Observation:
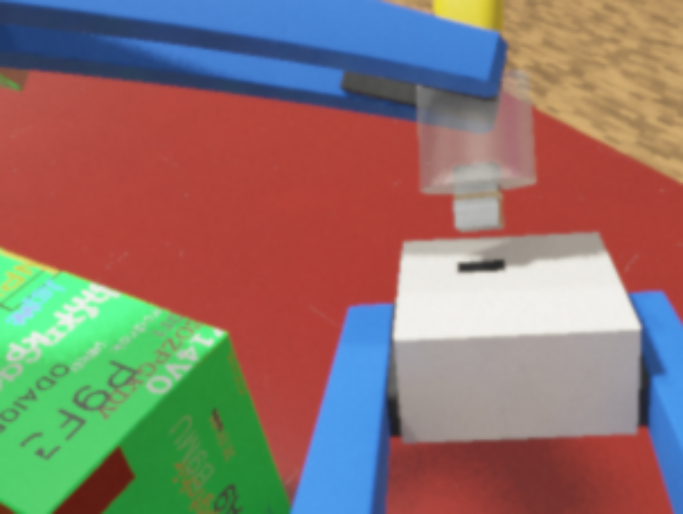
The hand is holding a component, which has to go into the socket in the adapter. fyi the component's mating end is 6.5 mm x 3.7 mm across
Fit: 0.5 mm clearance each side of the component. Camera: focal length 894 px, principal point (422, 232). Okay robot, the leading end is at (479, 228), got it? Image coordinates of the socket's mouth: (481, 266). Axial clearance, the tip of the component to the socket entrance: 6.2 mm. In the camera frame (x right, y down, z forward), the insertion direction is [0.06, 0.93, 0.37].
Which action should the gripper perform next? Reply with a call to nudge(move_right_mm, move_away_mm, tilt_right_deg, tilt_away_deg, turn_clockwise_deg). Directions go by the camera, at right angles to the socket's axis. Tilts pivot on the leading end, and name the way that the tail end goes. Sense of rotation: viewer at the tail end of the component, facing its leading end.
nudge(0.0, -0.1, 1, -31, -14)
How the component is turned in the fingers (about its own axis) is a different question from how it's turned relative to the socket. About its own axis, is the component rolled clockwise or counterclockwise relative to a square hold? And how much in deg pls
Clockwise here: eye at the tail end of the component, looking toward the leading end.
14.4 deg clockwise
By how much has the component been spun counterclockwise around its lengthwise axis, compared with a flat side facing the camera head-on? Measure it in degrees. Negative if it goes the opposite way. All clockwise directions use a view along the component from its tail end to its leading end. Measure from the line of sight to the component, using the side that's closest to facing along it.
-12.9
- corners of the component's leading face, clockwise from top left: (455, 228), (498, 224), (503, 228), (461, 231)
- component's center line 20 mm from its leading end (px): (473, 99)
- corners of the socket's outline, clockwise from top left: (456, 261), (504, 259), (506, 271), (456, 274)
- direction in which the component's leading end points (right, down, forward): [0.04, 0.99, -0.16]
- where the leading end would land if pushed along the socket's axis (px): (481, 266)
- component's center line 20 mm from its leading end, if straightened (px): (474, 96)
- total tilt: 31.1 deg
